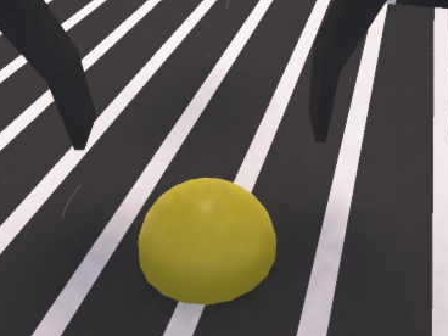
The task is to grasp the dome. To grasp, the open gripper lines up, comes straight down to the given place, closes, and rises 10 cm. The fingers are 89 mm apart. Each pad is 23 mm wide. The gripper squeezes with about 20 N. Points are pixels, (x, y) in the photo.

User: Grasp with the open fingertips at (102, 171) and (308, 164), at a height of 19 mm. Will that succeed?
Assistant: No.
